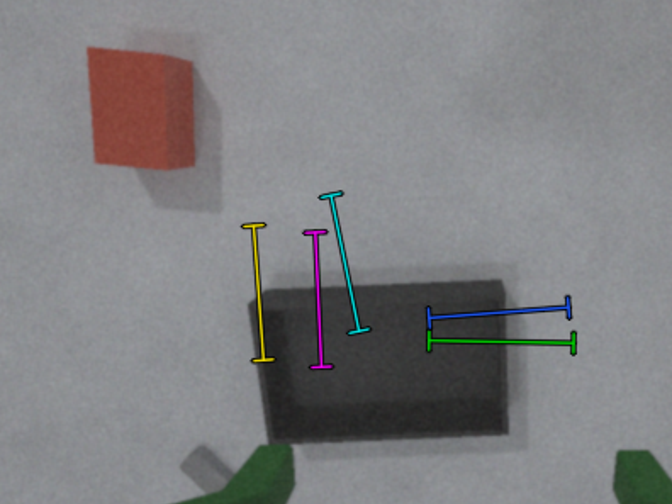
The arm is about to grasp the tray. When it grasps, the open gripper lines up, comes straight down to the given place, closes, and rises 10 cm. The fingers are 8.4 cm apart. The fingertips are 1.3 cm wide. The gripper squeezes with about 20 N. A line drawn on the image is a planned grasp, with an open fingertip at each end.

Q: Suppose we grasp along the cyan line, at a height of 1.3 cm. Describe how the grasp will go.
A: It's held firmly, and lifts cleanly.
